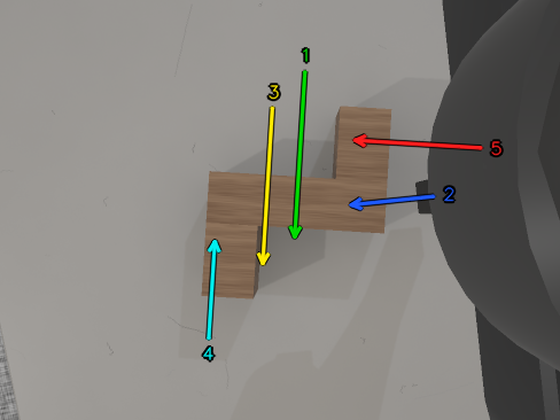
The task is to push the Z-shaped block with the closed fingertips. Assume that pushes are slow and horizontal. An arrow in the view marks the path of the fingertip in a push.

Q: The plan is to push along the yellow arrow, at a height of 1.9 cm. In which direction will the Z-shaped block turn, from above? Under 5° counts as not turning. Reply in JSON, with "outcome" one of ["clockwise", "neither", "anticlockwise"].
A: {"outcome": "anticlockwise"}

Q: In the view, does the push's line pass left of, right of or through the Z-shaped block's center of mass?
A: Left of it

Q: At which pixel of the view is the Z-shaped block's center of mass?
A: (296, 202)

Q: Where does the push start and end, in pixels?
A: From (272, 107) to (262, 263)
